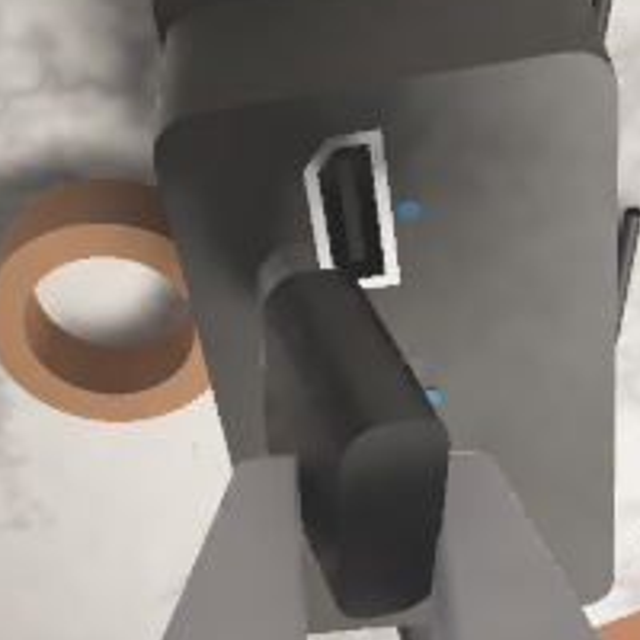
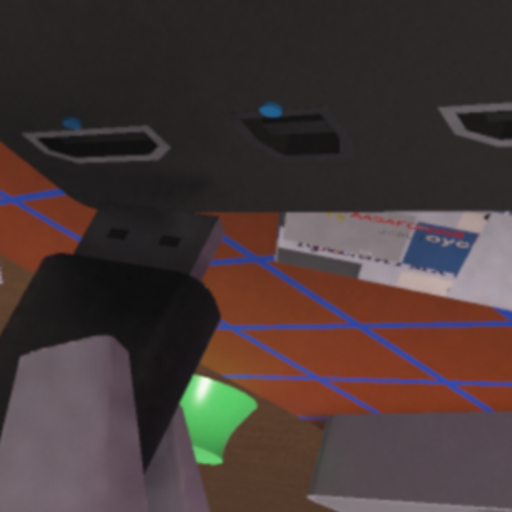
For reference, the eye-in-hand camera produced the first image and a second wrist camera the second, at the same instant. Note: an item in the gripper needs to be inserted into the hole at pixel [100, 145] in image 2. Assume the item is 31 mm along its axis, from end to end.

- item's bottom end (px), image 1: (280, 310)
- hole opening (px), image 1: (351, 215)
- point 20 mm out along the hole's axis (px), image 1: (360, 354)
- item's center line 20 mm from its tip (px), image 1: (348, 441)
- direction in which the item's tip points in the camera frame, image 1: [-0.23, -0.65, 0.73]
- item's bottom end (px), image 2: (165, 220)
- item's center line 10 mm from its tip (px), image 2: (127, 293)
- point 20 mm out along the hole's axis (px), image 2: (48, 318)
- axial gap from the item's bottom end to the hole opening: 0.53 cm
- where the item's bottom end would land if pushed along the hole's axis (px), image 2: (178, 175)
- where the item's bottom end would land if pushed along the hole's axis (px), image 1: (280, 276)

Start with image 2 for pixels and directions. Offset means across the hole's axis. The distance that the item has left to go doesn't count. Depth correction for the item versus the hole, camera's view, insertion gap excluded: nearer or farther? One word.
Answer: nearer

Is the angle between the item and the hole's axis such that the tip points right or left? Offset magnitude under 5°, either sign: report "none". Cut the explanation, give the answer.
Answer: right

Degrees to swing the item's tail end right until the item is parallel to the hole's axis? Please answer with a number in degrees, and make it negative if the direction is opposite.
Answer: +10.5

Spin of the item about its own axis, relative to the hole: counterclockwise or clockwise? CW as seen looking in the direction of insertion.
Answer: clockwise

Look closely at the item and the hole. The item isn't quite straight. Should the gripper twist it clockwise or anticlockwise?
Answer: anticlockwise

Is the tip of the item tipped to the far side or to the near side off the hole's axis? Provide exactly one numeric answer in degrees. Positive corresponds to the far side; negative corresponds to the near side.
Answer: +12.6

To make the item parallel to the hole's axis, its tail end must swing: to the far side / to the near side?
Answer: far side
